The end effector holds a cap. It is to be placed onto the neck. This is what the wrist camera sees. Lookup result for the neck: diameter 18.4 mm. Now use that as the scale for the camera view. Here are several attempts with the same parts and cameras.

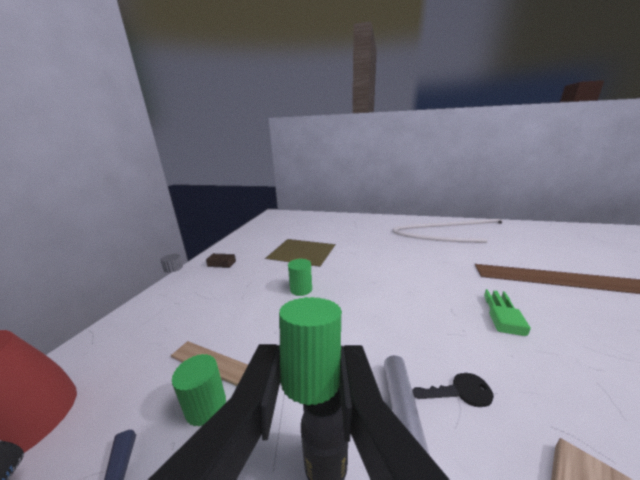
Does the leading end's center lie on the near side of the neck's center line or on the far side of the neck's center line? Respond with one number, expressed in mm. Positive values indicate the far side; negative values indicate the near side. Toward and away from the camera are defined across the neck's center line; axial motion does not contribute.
-0.8
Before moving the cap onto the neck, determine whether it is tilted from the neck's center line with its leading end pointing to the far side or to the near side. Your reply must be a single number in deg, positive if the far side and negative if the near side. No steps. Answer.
-12

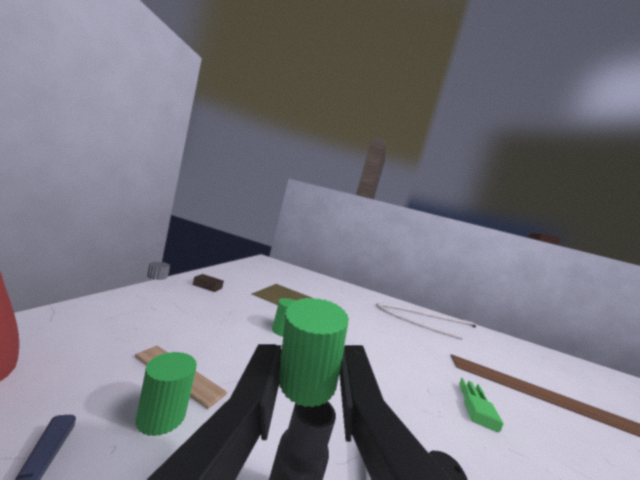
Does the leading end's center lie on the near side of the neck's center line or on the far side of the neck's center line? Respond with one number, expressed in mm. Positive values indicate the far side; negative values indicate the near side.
-1.3
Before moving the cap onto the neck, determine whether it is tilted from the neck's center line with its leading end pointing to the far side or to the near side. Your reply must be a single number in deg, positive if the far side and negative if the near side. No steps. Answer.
10

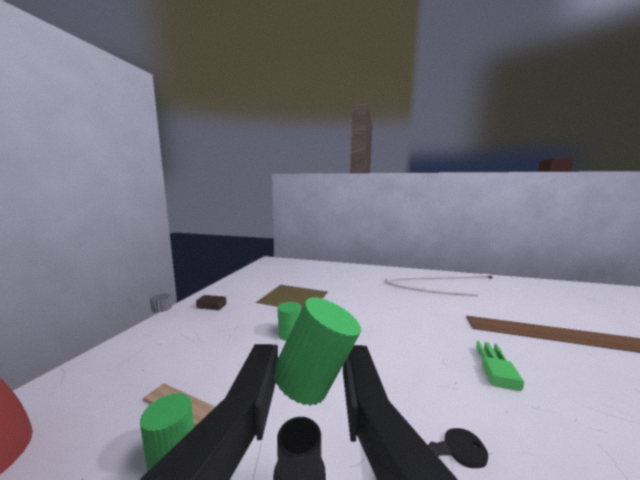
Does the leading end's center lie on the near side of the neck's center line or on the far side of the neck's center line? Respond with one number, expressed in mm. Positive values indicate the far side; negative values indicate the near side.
5.0

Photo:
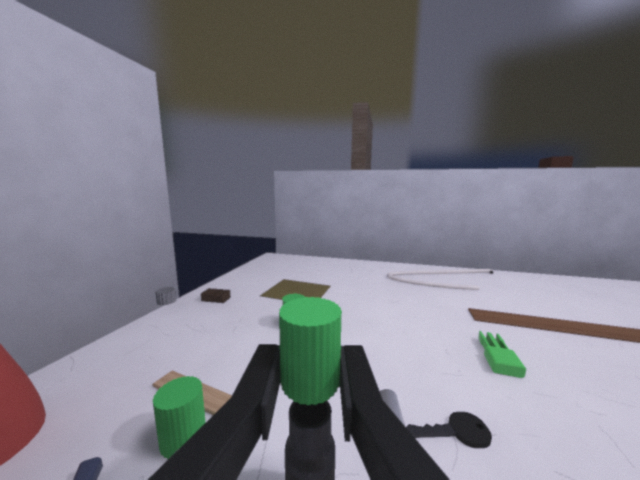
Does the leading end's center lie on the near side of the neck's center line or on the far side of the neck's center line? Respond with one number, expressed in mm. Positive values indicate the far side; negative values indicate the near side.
0.0
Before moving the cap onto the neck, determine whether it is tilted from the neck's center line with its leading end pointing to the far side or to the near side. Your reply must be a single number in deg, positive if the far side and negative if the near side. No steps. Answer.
0

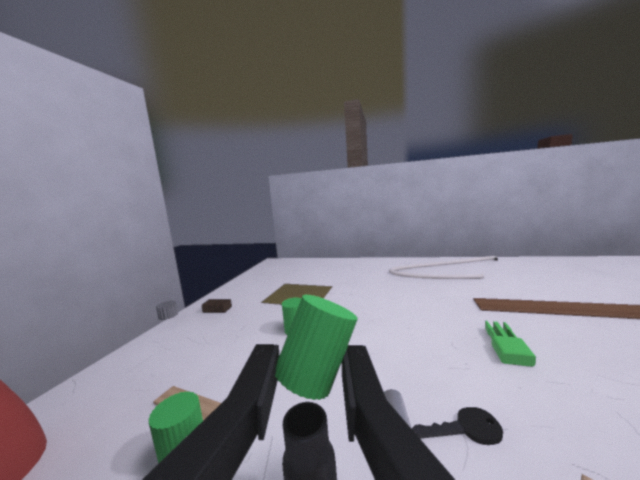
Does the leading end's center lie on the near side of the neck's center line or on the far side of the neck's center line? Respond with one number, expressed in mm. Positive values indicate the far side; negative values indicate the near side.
3.3
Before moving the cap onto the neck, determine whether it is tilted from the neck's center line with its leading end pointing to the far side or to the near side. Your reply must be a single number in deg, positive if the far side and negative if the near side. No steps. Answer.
-9

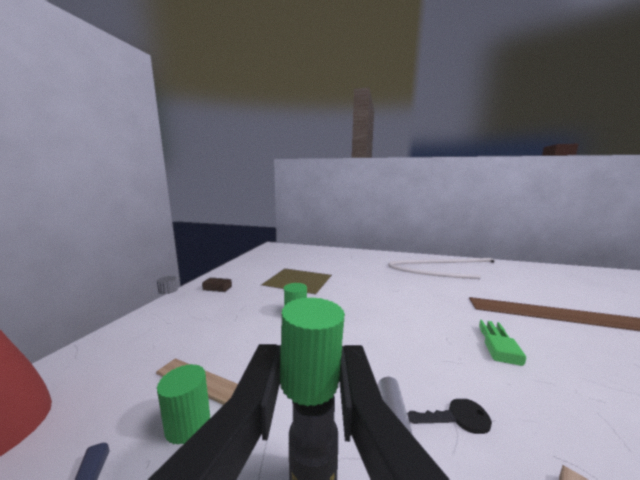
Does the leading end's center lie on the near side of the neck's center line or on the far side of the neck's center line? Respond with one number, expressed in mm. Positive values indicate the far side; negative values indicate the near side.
-0.7
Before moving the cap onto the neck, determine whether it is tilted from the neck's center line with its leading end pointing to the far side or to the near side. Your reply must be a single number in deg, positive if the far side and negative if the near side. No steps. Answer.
0

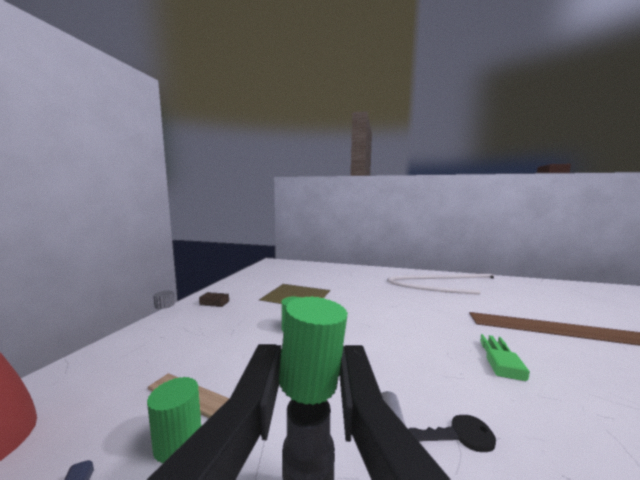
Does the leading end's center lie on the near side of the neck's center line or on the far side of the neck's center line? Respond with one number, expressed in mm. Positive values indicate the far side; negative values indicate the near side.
1.9
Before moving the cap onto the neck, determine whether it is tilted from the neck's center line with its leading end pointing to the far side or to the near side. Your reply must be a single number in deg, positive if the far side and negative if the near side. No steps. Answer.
0

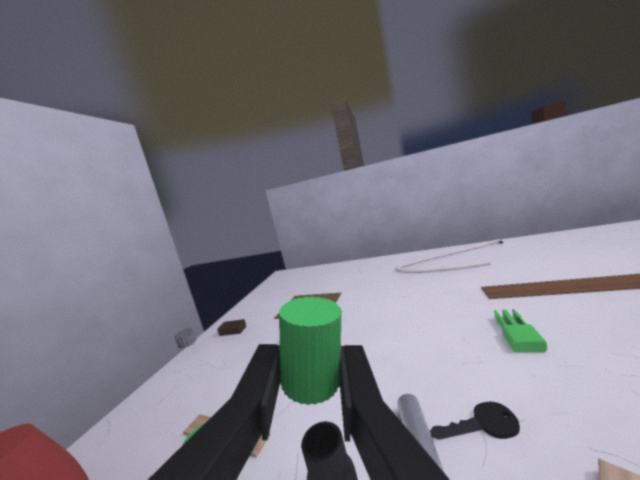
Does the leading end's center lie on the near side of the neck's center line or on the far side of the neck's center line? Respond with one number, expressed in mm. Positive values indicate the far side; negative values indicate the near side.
0.4
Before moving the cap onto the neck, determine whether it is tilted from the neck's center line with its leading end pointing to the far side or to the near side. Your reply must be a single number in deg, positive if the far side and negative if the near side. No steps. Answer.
4
